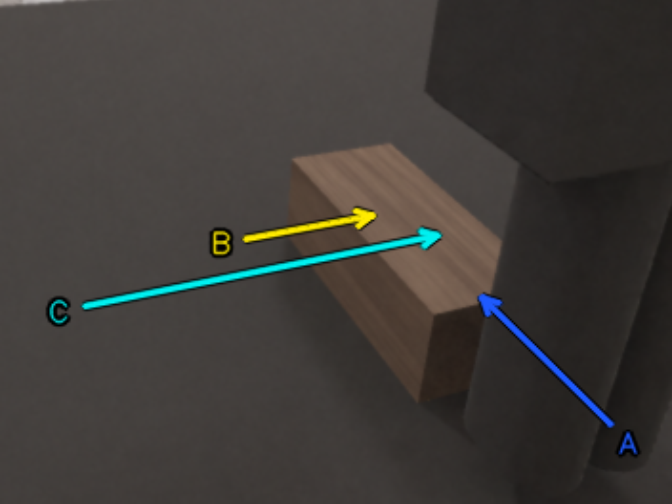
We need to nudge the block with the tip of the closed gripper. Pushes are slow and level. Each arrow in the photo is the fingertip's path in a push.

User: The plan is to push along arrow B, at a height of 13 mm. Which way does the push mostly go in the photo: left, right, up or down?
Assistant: right

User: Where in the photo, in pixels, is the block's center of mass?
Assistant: (402, 256)

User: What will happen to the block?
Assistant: It slides, and turns clockwise by about 30° (seen from above).
